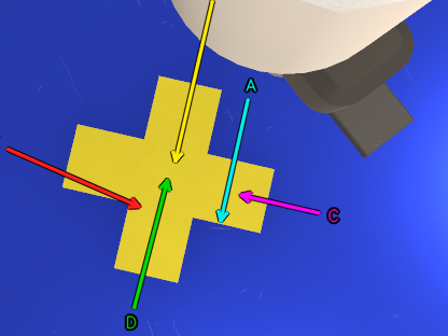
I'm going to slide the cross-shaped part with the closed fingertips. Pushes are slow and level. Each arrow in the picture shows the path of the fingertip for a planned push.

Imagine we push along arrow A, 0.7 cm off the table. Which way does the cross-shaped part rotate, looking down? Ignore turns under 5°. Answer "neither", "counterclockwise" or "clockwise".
clockwise
